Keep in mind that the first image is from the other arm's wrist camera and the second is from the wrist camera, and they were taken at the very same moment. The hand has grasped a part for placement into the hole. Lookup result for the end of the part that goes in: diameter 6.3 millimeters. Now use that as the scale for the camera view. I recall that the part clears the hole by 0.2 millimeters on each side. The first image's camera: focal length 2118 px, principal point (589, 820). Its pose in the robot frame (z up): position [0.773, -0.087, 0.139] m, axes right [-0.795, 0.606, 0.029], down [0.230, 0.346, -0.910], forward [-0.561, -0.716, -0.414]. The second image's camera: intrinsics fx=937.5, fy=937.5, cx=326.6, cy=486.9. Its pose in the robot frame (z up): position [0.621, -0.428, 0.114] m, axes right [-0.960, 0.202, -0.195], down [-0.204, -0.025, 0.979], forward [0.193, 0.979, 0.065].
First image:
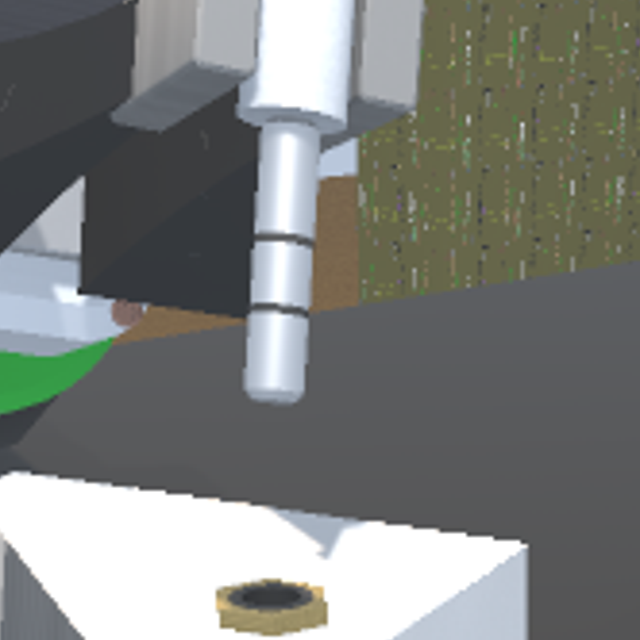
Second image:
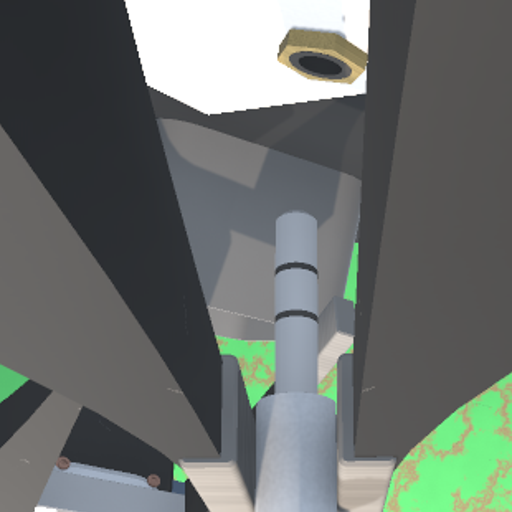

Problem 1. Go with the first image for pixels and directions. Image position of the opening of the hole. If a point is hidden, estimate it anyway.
(271, 596)
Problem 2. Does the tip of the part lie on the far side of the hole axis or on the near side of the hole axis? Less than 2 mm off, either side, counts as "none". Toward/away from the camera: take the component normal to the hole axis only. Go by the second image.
none
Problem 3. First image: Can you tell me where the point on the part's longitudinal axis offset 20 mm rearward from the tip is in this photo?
(285, 214)
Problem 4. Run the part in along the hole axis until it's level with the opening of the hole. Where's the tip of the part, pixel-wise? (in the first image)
(279, 598)
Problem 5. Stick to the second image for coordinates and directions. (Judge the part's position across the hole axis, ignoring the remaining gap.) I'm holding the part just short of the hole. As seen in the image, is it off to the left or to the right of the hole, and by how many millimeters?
To the right, 0.8 mm
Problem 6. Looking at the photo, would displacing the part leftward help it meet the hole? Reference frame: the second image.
Yes
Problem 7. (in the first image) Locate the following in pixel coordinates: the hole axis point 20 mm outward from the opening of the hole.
(265, 422)
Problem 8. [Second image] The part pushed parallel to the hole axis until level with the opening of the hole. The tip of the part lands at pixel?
(325, 68)
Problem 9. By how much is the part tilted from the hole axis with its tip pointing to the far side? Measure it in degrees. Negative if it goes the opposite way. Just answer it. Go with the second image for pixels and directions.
18
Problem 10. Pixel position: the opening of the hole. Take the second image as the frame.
(320, 65)
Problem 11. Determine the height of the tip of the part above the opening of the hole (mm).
22.5
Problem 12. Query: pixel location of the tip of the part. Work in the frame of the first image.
(273, 401)
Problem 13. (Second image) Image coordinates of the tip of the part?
(296, 217)
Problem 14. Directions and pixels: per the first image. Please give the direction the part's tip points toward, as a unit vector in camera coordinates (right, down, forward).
[-0.08, 0.99, 0.08]
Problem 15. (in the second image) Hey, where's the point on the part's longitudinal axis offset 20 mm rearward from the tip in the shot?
(296, 340)
